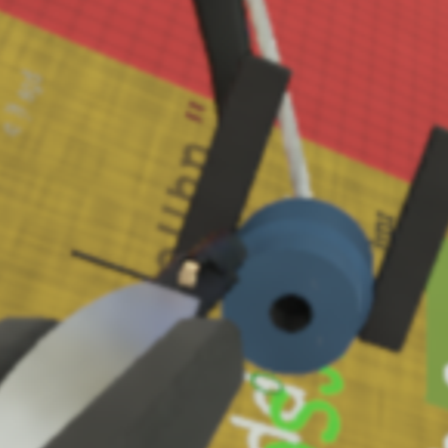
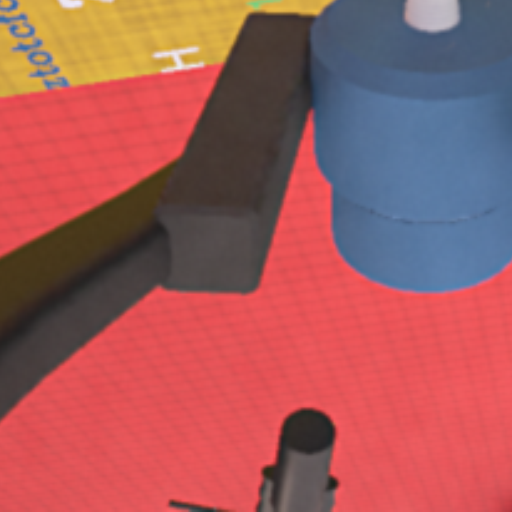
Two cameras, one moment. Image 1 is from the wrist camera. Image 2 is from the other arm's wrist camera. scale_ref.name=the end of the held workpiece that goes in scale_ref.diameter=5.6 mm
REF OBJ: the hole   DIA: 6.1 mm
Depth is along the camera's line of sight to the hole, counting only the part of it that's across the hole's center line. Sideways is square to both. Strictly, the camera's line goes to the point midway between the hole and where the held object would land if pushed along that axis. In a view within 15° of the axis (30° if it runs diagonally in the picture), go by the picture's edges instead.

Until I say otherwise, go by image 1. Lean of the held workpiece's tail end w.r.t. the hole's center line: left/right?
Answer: Left

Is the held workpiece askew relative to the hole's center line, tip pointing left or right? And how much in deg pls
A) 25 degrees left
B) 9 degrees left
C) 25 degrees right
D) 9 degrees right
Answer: D

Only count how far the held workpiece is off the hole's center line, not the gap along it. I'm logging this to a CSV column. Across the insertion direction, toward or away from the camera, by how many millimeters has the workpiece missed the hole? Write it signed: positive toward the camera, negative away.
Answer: 11.7

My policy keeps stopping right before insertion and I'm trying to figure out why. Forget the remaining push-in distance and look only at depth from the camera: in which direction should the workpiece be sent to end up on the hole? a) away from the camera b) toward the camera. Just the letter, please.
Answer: a
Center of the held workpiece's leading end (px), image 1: (225, 251)
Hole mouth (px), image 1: (291, 313)
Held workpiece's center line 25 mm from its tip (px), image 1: (153, 323)
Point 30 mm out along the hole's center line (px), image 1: (270, 402)
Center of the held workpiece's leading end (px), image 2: (308, 430)
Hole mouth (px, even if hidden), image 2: (428, 225)
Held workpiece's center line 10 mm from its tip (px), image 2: (297, 495)
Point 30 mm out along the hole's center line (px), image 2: (423, 441)
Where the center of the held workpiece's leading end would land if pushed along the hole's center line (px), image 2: (304, 302)
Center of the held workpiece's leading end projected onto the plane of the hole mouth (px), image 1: (241, 215)
